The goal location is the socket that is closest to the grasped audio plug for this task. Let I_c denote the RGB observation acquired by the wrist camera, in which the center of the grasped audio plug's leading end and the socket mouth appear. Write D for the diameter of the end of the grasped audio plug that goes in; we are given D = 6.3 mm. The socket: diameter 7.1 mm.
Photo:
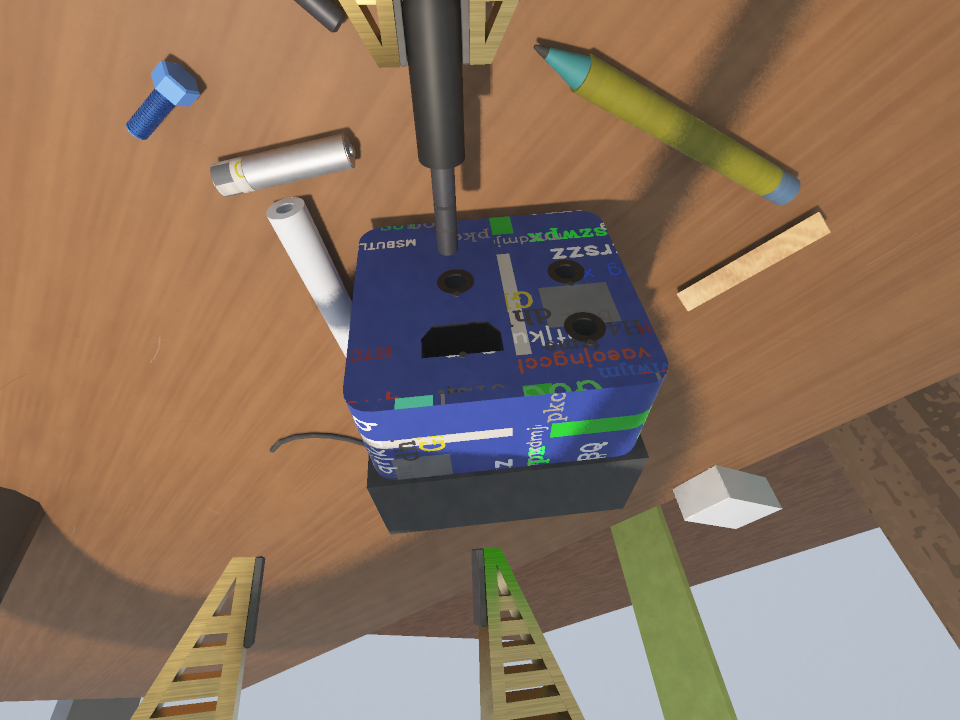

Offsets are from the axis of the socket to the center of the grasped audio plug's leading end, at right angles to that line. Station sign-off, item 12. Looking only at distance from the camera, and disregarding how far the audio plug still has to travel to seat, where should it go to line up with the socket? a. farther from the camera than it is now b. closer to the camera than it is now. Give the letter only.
b

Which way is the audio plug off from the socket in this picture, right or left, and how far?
Left, 1.4 mm

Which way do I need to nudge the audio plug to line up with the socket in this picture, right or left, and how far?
Right, 1.4 mm

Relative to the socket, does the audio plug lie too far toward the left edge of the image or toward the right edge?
It lies too far toward the left edge.

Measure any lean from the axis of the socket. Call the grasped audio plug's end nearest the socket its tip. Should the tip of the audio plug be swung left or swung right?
It should be swung right.

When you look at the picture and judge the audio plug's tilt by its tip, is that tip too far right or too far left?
The tip is too far left.

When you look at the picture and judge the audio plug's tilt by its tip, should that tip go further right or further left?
The tip should go further right.
